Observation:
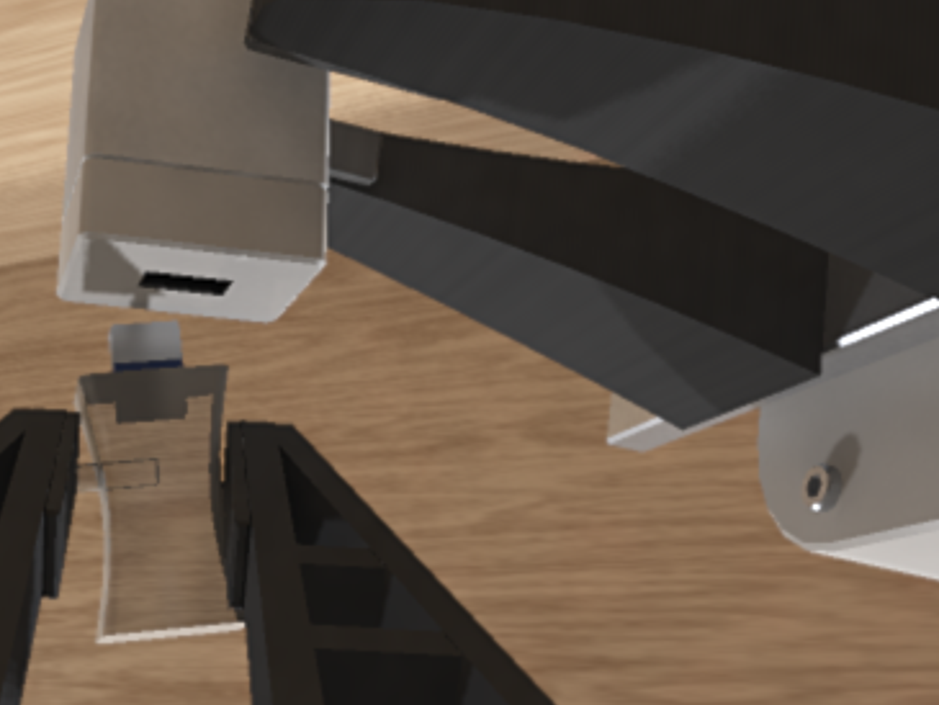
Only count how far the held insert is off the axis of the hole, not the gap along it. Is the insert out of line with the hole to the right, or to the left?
left
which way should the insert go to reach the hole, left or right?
right
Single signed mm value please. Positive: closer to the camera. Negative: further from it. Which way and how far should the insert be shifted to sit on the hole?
11.0
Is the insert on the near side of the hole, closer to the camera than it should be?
No
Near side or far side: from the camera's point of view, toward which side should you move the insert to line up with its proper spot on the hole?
Near side
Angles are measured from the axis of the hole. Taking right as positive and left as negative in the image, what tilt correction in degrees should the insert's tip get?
9°
